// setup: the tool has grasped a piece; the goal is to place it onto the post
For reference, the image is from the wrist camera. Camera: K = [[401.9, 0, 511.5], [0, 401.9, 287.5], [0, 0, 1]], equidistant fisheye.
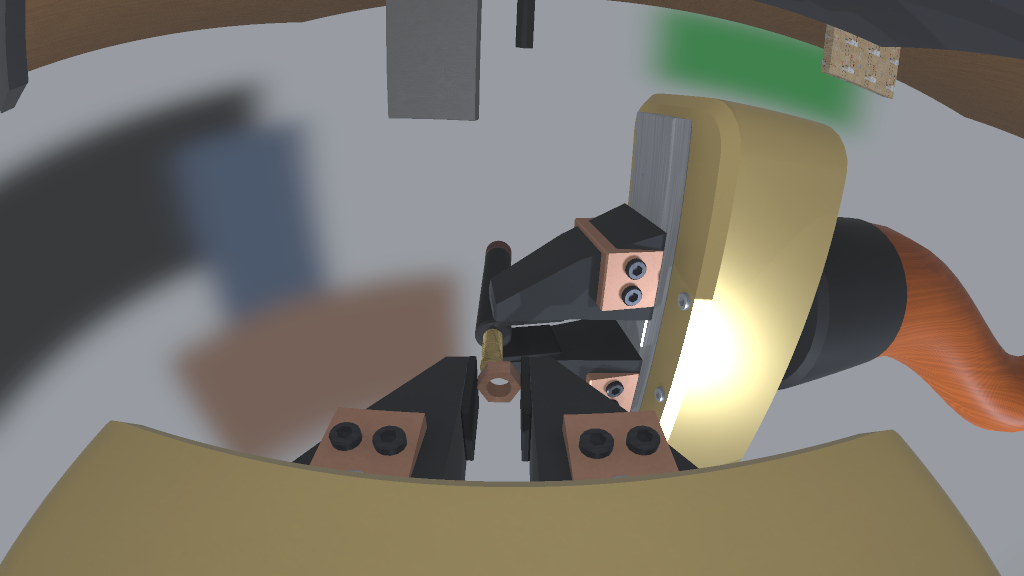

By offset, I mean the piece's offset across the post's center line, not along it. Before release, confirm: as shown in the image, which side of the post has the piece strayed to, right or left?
Right
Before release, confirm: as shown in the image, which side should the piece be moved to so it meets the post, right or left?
Left
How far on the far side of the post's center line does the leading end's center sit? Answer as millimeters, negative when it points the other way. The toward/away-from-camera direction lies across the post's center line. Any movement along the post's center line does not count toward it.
-0.2
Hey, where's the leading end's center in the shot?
(499, 375)
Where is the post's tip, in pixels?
(490, 369)
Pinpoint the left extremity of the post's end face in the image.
(479, 368)
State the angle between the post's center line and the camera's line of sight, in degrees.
39°
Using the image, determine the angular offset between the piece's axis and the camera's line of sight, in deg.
37°
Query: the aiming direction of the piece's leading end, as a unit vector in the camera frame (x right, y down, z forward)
[0.00, -0.42, 0.91]
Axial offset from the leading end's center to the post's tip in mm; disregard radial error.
2.7 mm
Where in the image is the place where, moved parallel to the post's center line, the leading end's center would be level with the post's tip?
(499, 369)
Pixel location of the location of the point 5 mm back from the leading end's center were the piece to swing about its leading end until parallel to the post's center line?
(499, 388)
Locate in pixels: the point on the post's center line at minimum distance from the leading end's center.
(490, 375)
